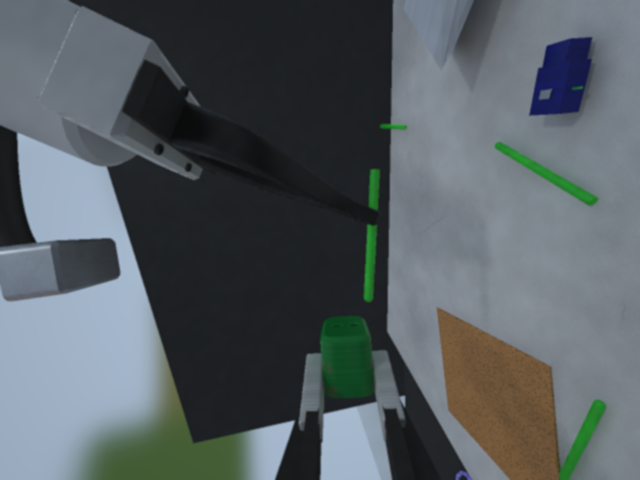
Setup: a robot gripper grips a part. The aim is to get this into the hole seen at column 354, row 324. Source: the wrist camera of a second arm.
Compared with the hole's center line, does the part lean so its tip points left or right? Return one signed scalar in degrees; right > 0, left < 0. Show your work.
Tip at x=368, y=301
50 mm back along its center line: x=373, y=208
If it were straight, that would be at x=361, y=209
The difference has a component of 11.6 px right
At about 1.88 px/mm, that's 11.6 / 1.88 = 6.2 mm
Its rear end leans asin(6.2 / 50) = 7° that way, so its tip points left
So: -7
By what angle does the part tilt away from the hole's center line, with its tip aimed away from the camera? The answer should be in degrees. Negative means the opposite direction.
5
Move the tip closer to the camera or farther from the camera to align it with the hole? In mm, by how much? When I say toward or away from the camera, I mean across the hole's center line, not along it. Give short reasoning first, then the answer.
Tip at x=368, y=301, hole at x=354, y=324
Gap along the axis ≈ 11.3 mm
Pushed straight in, it lands at x=369, y=322
Its miss has a component of 1.0 px farther from the camera
Scale that way ≈ 0.52 px/mm
Offset = 1.0 / 0.52 = 1.9 mm
So: Closer, 1.9 mm
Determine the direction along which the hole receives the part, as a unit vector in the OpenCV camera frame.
[0.07, 1.00, -0.04]
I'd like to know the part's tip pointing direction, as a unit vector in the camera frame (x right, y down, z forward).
[-0.04, 1.00, 0.06]
